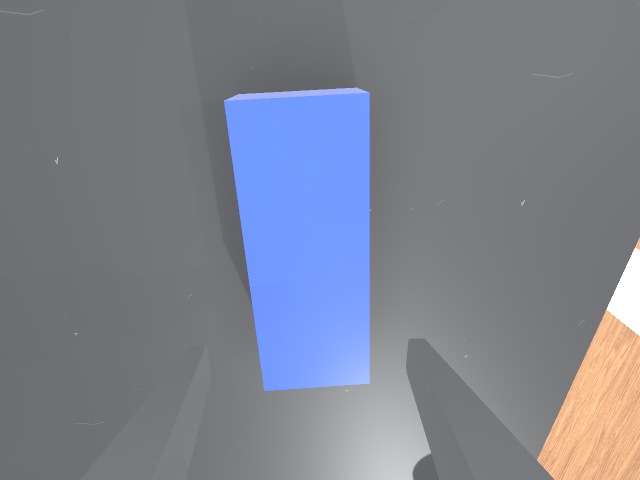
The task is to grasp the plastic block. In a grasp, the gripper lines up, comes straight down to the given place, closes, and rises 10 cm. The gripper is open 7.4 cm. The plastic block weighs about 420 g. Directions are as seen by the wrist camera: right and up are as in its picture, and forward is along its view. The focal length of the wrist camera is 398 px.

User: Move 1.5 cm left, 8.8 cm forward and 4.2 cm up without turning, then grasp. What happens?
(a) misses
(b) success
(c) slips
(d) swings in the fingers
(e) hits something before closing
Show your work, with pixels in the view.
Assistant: Open fingertips: (225, 245) and (350, 241)
Their height above the table: 1.2 cm
Way in: a finger hits the plastic block at (357, 255).
Answer: e

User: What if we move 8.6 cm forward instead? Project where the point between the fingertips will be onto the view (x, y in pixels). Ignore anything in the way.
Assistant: (313, 313)

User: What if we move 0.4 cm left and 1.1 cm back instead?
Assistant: (296, 364)

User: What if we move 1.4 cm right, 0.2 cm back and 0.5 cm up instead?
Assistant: (347, 344)

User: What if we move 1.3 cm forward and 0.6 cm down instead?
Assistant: (309, 362)

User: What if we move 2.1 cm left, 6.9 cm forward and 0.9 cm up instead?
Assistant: (273, 303)

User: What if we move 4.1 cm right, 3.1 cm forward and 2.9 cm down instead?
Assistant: (402, 400)

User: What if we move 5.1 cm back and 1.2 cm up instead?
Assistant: (303, 366)

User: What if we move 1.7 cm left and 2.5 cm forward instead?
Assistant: (270, 339)
